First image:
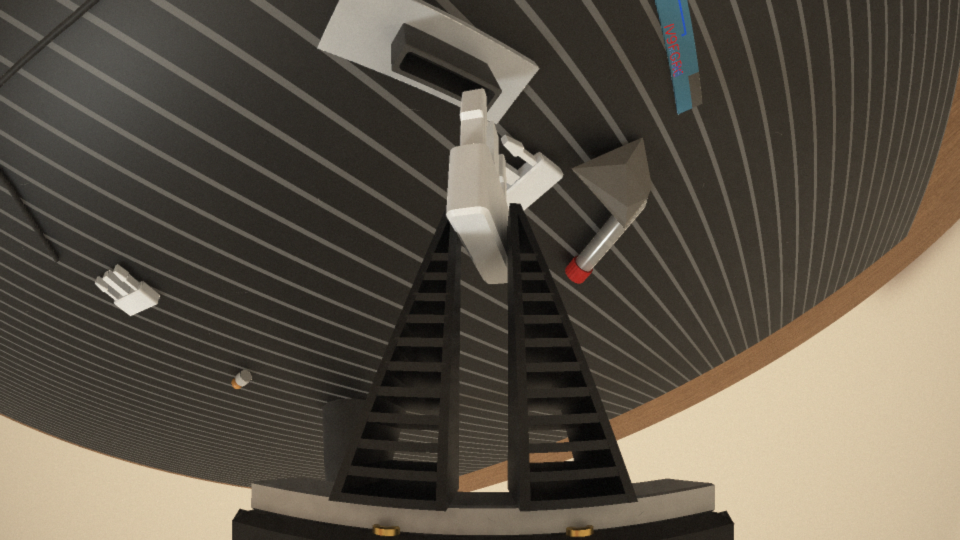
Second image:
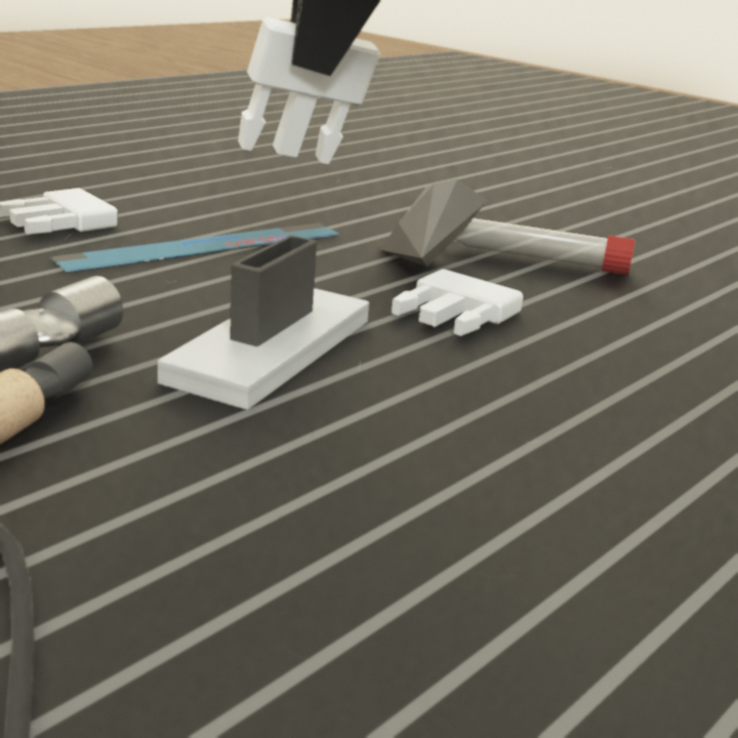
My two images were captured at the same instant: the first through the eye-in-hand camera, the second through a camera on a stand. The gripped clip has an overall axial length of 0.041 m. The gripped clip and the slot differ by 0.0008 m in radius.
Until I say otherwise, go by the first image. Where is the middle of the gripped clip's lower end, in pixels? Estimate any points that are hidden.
(485, 129)
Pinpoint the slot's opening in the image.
(448, 80)
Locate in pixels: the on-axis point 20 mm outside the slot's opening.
(457, 106)
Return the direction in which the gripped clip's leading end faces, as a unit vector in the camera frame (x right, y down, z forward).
[0.01, -0.91, 0.41]
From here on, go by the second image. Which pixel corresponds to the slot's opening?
(275, 251)
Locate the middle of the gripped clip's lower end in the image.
(284, 152)
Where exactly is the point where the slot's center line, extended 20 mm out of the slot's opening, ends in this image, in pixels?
(278, 193)
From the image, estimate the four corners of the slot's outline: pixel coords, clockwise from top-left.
(238, 263), (292, 236), (311, 240), (258, 268)
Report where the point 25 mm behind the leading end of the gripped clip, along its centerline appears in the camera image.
(307, 82)
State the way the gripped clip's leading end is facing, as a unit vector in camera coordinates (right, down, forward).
[-0.34, 0.78, 0.52]
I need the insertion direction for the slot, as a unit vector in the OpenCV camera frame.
[-0.08, 0.91, 0.42]
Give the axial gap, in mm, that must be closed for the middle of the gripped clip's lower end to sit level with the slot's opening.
32 mm
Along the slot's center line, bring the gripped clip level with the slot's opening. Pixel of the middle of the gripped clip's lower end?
(280, 245)
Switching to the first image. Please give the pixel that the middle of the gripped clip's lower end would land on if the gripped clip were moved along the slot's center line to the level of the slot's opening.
(467, 83)
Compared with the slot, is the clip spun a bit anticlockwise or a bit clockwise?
clockwise
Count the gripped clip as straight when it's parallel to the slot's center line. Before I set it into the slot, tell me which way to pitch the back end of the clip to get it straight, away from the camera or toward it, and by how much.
Toward the camera by 11°
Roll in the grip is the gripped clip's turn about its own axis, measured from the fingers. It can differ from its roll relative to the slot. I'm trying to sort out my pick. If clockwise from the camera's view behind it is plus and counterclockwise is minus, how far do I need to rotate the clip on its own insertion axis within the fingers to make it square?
13°
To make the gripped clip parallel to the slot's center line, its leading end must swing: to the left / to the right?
left
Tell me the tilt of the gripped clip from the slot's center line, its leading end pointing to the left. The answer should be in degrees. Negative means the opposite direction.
-14
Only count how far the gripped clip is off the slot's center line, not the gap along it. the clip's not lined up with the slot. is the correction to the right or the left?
to the left
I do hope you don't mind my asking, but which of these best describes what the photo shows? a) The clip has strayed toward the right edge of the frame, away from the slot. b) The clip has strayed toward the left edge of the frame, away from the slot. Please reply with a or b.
a
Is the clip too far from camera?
Yes
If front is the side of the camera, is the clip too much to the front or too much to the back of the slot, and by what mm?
Too much to the back, 4 mm.
